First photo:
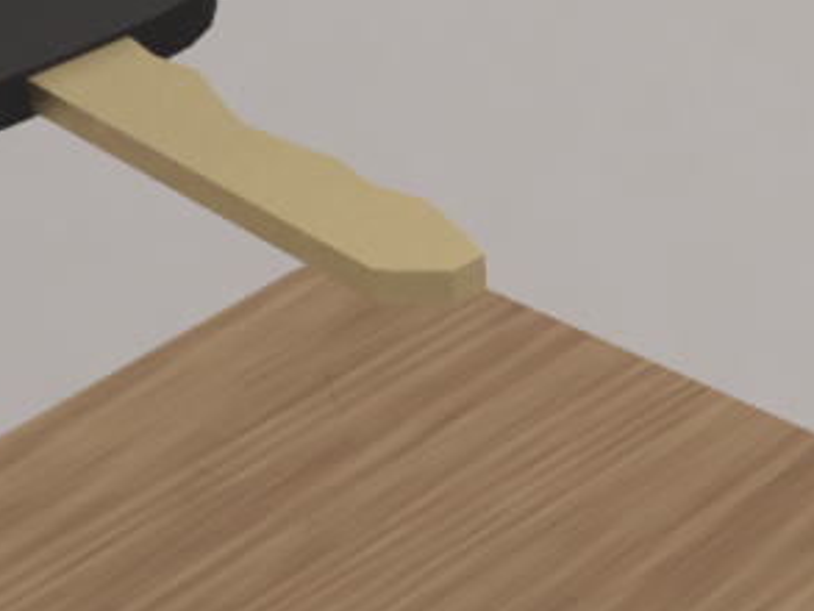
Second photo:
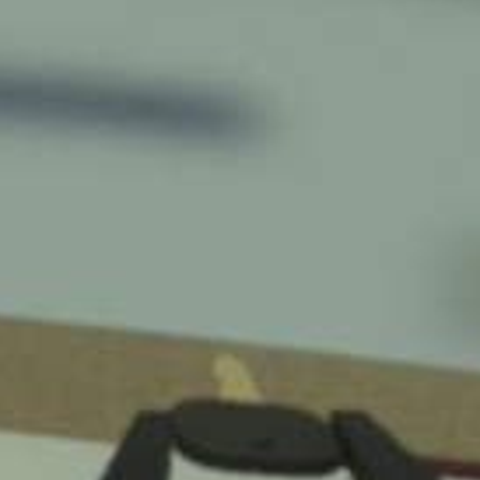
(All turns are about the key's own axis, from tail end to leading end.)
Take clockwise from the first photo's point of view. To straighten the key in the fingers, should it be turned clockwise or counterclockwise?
clockwise

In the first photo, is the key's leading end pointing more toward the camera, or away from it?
toward

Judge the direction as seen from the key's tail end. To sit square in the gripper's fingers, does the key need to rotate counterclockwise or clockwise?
counterclockwise

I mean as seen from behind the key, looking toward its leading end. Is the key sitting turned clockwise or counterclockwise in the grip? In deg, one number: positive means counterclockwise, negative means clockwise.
-7

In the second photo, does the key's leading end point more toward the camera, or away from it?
away

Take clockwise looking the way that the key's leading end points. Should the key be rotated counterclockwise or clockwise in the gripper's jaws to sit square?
counterclockwise
